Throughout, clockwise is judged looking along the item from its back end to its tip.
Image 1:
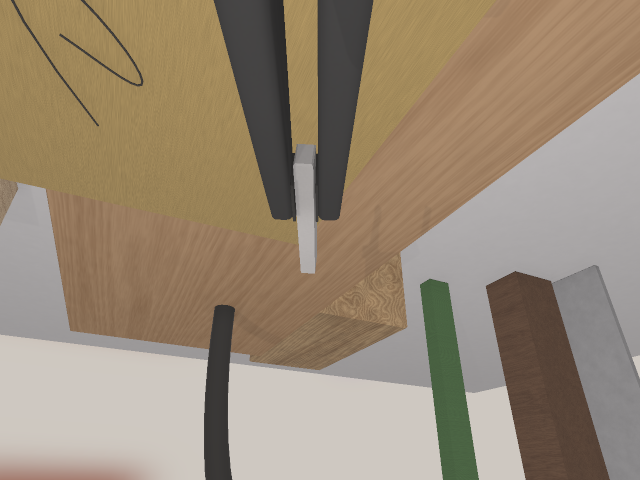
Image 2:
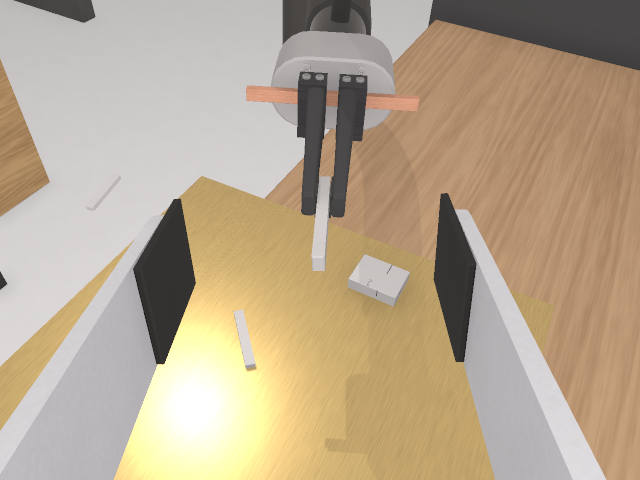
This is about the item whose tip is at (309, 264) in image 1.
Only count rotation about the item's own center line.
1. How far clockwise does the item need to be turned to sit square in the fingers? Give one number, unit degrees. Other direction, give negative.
-4.1

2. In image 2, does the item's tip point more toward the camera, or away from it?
toward

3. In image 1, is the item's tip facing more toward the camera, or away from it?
away
